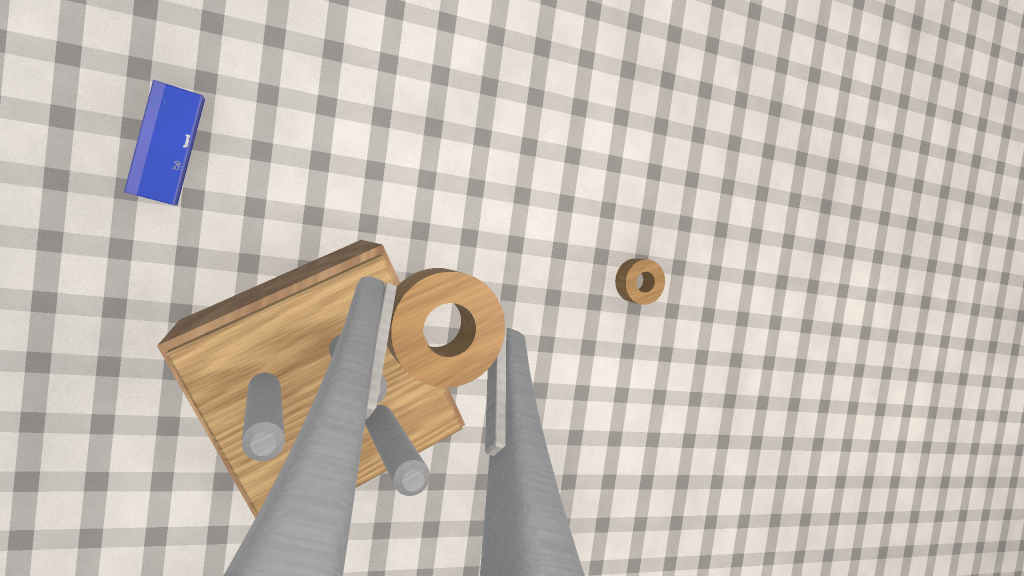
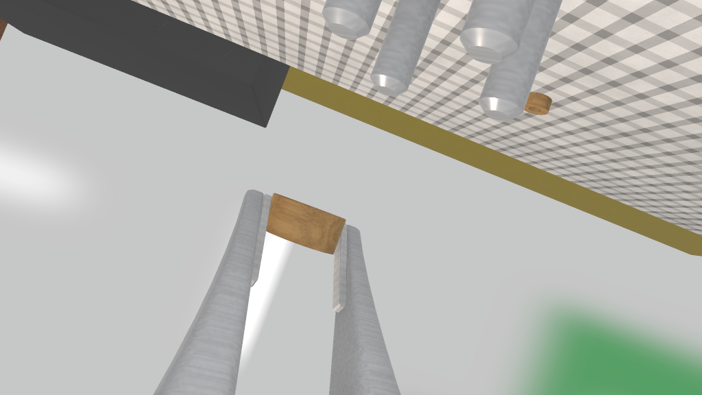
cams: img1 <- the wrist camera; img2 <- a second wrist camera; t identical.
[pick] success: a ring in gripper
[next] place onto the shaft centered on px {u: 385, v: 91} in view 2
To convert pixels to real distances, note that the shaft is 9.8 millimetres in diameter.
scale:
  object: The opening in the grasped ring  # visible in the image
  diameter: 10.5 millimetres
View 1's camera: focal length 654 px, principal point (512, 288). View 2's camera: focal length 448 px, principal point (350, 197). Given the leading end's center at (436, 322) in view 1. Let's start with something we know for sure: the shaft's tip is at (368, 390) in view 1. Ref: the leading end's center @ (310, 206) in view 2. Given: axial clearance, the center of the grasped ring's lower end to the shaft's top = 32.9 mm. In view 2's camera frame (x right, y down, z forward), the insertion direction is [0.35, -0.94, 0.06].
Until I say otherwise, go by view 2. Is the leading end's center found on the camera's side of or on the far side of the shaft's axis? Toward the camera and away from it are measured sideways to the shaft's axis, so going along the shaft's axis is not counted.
far side
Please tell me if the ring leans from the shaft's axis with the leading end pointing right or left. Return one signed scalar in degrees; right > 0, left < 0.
0
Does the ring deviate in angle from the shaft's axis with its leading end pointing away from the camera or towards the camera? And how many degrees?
0°
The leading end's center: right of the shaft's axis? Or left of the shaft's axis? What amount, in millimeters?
8.1 mm left
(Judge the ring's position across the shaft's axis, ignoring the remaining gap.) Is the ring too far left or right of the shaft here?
left
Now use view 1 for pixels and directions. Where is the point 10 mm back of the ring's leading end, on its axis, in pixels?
(449, 329)
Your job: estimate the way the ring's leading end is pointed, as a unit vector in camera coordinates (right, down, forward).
[-0.35, -0.10, 0.93]
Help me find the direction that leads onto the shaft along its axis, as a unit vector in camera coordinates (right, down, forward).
[-0.35, -0.10, 0.93]
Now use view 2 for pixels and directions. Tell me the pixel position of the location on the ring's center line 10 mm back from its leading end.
(298, 238)
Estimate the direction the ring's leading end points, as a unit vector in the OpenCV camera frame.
[0.35, -0.94, 0.06]
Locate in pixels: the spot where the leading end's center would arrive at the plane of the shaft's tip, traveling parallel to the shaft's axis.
(349, 101)
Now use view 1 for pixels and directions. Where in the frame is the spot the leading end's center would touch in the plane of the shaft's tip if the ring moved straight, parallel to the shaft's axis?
(405, 302)
